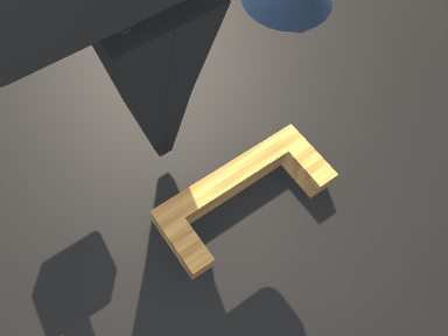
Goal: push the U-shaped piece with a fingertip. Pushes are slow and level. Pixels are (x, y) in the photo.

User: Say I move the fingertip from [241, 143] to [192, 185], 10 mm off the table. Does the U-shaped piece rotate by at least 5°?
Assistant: No.
